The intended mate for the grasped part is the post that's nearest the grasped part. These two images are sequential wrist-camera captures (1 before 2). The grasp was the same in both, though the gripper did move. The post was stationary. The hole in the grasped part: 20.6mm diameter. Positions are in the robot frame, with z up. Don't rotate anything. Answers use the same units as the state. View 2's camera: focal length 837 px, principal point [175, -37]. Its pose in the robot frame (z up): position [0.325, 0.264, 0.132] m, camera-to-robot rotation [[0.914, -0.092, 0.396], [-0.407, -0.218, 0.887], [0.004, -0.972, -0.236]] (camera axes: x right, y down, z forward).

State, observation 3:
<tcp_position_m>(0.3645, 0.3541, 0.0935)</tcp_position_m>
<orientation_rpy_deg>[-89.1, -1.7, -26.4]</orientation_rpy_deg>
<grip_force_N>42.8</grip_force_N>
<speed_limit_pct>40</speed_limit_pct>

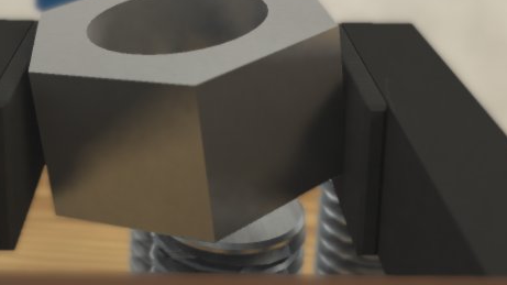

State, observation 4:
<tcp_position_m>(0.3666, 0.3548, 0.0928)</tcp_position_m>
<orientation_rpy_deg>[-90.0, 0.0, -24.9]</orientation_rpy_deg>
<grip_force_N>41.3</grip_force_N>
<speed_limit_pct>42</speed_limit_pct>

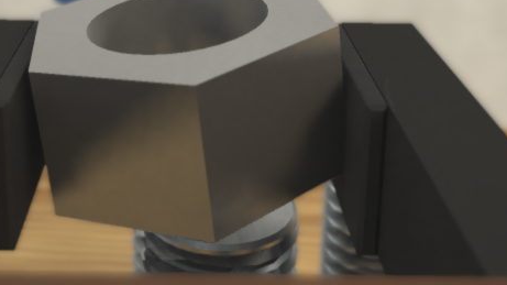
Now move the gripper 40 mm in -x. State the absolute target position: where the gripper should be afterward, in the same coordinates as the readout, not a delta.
(0.3266, 0.3548, 0.0928)
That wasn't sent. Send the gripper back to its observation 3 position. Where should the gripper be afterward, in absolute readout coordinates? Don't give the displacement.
(0.3645, 0.3541, 0.0935)
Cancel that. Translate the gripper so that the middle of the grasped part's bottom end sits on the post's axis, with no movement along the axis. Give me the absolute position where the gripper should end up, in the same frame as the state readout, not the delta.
(0.3710, 0.3565, 0.0928)
